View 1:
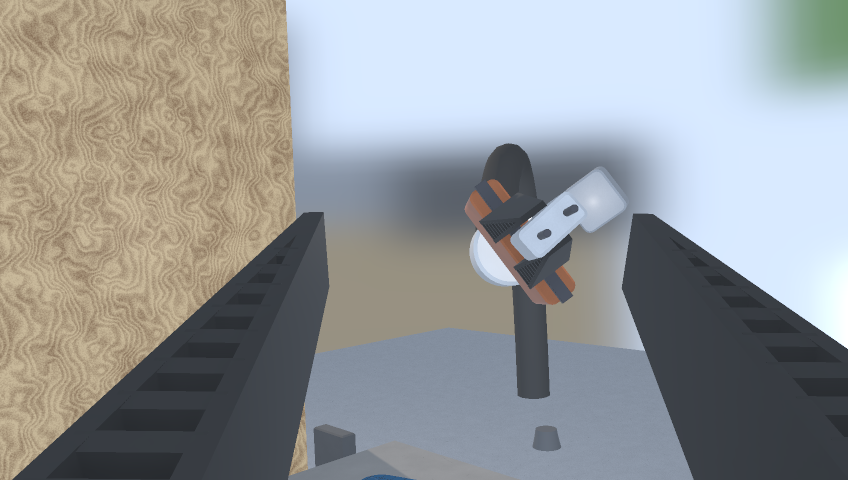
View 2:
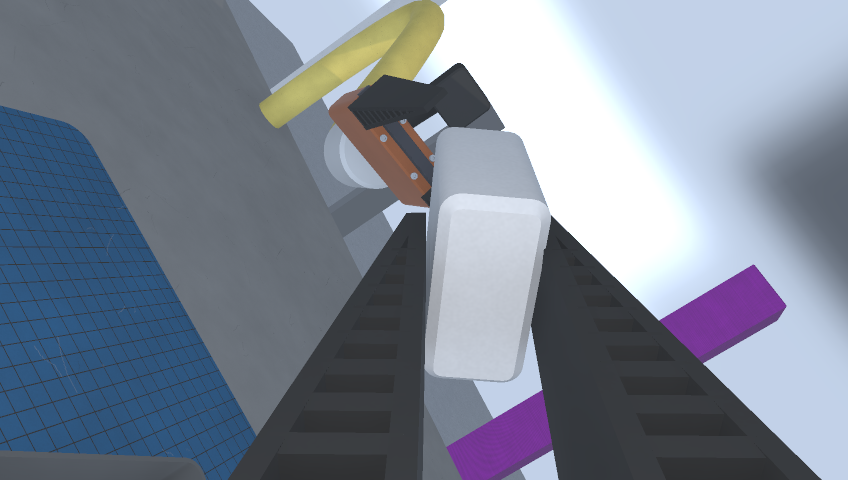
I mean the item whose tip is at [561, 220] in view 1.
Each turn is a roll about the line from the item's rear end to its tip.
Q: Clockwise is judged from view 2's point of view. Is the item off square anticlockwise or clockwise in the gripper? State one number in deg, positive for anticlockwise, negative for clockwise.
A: -5
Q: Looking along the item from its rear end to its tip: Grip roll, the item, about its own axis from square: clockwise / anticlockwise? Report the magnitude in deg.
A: clockwise, 5 degrees
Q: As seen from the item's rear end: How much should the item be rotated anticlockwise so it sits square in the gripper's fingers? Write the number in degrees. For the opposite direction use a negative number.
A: 5
